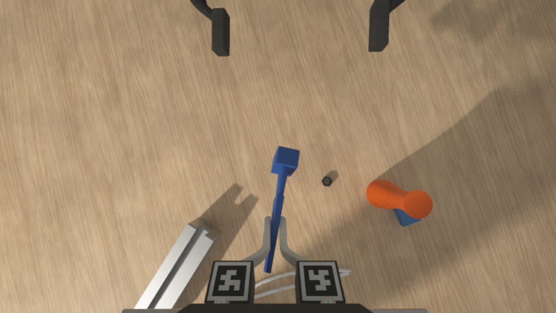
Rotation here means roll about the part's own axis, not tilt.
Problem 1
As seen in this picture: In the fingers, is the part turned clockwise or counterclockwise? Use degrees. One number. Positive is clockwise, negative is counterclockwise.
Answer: +9.4
